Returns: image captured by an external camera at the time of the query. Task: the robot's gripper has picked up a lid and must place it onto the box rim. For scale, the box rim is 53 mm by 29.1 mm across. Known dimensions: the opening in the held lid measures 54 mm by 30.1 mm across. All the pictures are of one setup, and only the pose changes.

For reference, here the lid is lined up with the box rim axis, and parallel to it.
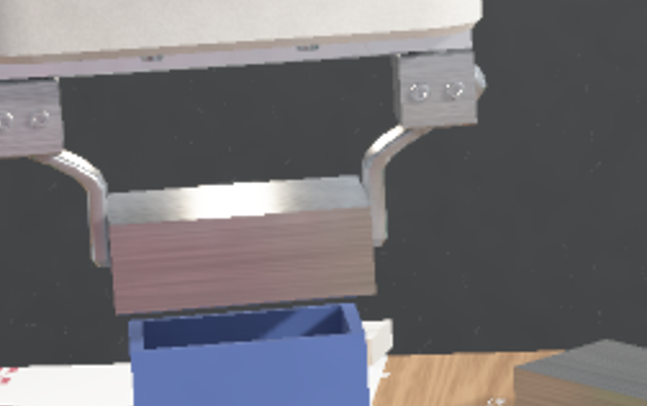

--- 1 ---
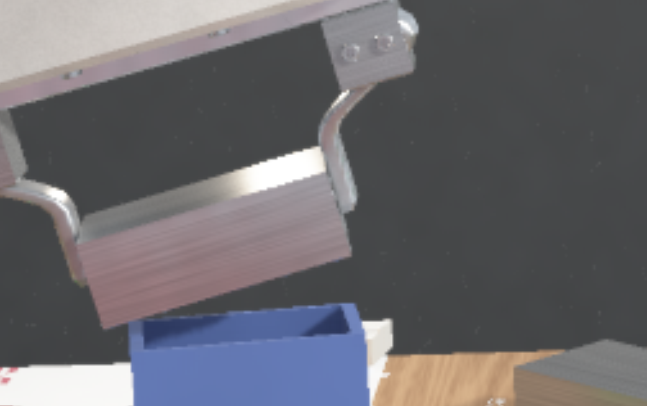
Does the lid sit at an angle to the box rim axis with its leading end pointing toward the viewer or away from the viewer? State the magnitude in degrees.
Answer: toward, 2 degrees
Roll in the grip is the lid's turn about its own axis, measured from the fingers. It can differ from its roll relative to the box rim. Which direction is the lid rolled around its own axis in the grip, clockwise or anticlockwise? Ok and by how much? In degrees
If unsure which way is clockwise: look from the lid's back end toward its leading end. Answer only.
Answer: anticlockwise, 5 degrees
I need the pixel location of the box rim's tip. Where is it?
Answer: (245, 327)
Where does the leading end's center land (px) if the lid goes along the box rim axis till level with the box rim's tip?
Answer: (231, 321)

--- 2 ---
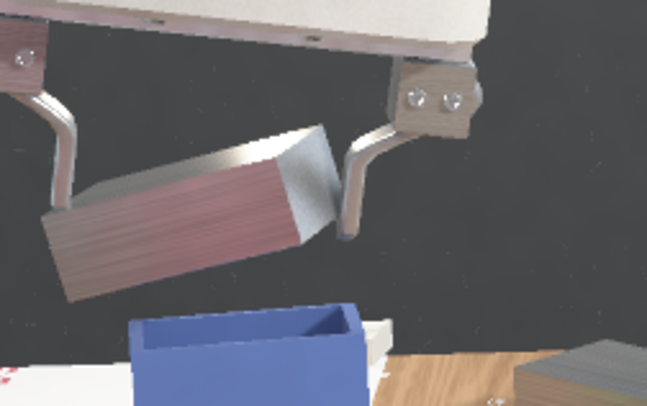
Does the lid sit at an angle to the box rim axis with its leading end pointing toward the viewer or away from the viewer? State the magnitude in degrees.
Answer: toward, 5 degrees
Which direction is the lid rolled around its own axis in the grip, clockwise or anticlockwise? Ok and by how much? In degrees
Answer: clockwise, 24 degrees
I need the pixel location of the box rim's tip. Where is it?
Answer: (245, 327)
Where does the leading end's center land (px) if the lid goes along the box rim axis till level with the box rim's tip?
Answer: (215, 329)

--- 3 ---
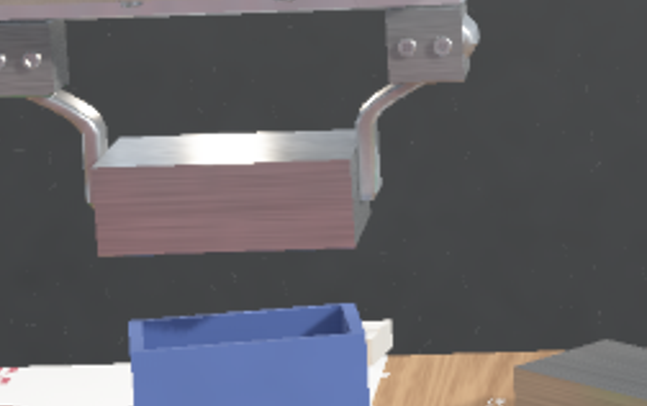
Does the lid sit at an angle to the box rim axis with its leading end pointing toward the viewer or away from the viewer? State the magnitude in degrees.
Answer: 0 degrees
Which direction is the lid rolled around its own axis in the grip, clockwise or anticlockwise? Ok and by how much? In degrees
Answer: 0 degrees
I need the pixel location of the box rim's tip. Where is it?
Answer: (245, 327)
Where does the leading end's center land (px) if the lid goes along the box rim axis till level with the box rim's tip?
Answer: (243, 321)

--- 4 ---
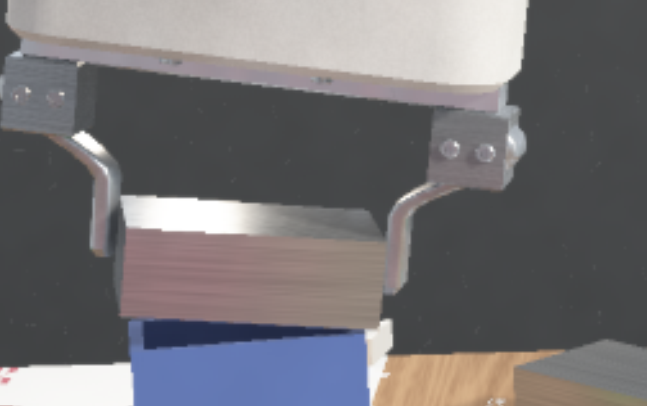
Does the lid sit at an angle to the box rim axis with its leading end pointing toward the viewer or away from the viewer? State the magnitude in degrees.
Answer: 0 degrees
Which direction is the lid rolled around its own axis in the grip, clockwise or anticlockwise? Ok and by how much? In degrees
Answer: anticlockwise, 18 degrees
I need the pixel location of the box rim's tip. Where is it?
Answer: (245, 327)
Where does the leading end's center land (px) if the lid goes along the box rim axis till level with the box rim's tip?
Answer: (245, 327)

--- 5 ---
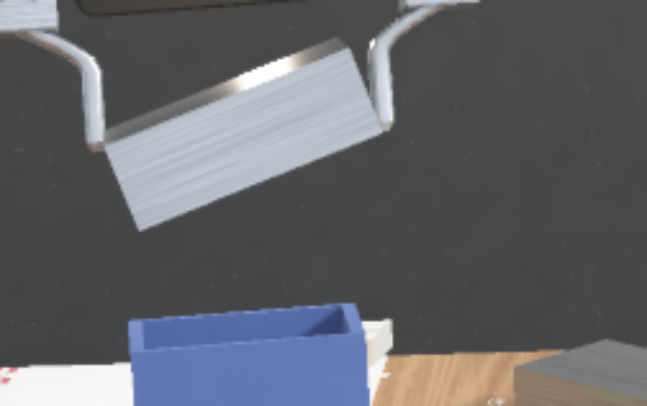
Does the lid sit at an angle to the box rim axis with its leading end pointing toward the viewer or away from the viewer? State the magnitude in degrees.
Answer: toward, 4 degrees
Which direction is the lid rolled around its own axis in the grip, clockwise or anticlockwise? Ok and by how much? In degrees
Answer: clockwise, 1 degree
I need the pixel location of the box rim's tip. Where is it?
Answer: (245, 327)
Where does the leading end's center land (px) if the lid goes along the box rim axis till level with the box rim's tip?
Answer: (267, 325)

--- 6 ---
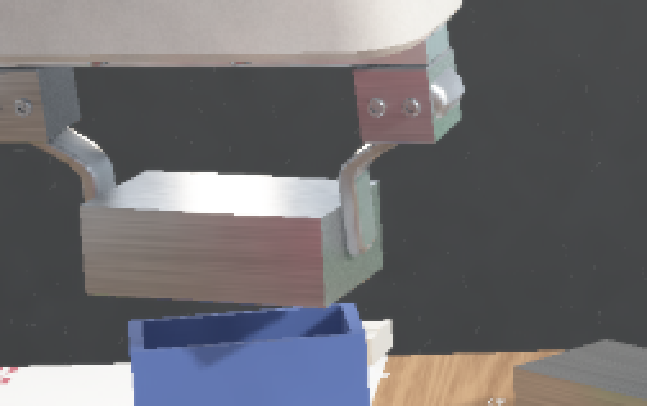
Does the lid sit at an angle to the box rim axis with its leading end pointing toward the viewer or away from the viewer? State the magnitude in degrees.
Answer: away, 1 degree
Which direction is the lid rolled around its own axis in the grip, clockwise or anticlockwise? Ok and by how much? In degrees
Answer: 0 degrees
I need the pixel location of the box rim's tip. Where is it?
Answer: (245, 327)
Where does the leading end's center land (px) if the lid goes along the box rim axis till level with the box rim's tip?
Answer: (239, 334)

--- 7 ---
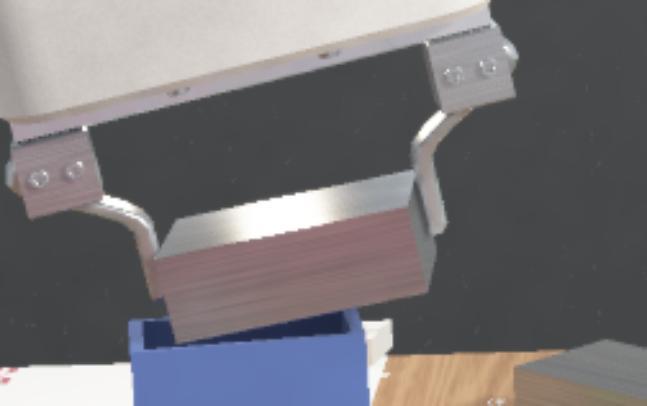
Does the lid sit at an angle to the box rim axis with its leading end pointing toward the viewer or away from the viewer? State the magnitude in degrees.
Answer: away, 1 degree
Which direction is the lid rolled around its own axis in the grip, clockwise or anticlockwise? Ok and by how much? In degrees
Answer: clockwise, 10 degrees
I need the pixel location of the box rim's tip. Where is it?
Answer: (245, 327)
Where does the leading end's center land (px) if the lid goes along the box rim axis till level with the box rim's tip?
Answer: (311, 322)
